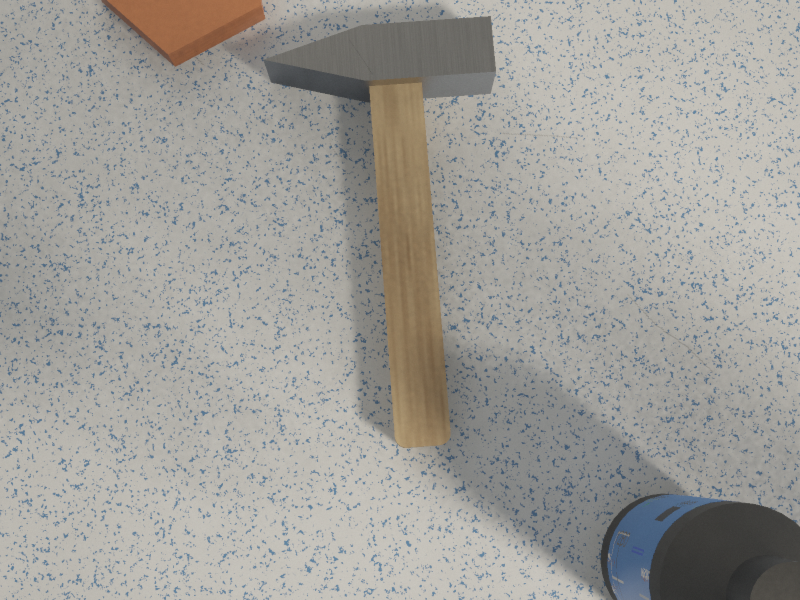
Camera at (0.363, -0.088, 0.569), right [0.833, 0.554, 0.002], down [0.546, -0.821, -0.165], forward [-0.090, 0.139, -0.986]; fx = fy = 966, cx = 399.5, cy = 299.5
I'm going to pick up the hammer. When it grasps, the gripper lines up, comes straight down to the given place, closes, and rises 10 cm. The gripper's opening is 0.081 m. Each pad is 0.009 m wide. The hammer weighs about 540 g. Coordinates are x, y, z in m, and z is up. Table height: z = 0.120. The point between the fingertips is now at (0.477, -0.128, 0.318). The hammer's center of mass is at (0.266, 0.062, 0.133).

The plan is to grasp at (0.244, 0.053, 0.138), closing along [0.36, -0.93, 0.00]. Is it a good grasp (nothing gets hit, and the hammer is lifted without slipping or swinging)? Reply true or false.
true
